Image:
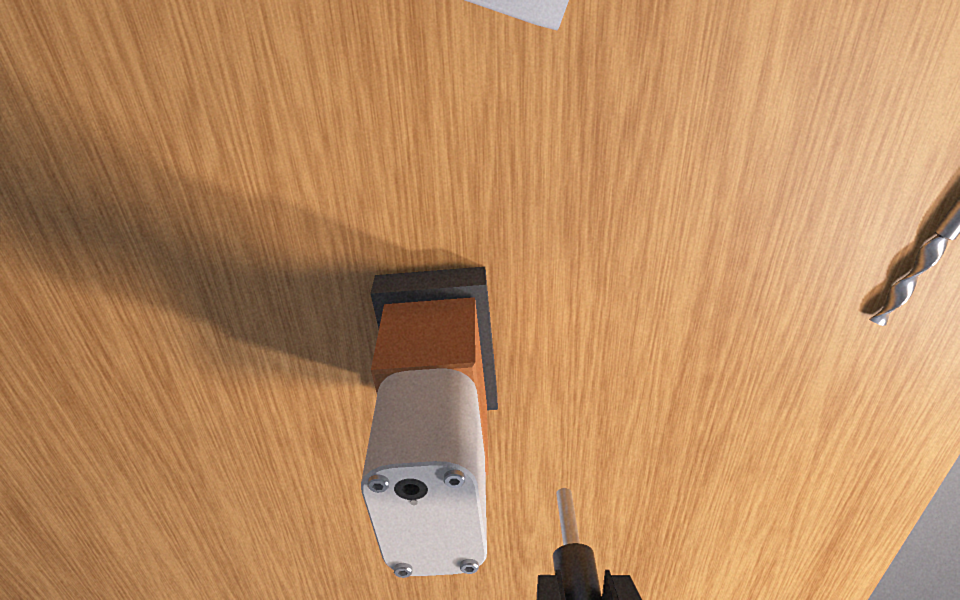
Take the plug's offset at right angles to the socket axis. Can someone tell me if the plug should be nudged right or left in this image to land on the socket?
It should be nudged left.

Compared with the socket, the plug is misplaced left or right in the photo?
Right

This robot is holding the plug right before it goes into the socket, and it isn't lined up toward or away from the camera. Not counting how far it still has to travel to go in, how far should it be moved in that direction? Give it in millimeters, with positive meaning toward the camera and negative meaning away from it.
+1.9 mm
